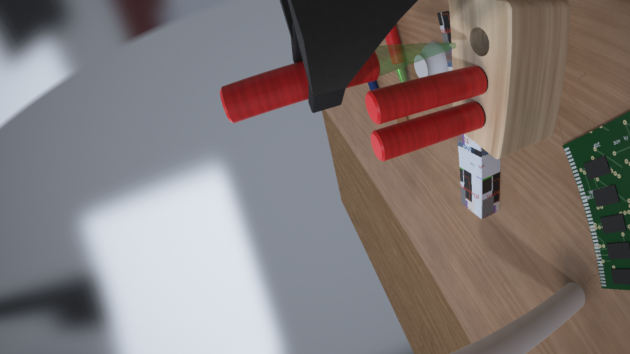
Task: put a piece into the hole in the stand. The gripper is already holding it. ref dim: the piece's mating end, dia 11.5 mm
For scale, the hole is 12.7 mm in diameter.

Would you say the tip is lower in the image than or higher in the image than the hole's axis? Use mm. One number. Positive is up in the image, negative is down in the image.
0.2

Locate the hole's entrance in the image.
(479, 41)

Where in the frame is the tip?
(454, 45)

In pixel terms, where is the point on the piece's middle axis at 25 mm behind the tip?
(402, 55)

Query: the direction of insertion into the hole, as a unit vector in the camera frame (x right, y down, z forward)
[0.95, -0.31, 0.06]

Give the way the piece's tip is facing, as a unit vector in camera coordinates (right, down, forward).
[0.95, -0.31, 0.06]

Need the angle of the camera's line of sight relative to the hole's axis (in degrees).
49

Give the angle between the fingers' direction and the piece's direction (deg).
90

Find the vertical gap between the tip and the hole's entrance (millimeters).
13.7

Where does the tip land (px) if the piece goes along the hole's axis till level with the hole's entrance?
(479, 41)

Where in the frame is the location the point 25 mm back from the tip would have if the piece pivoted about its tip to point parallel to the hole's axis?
(402, 55)

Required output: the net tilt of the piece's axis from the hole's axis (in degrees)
0
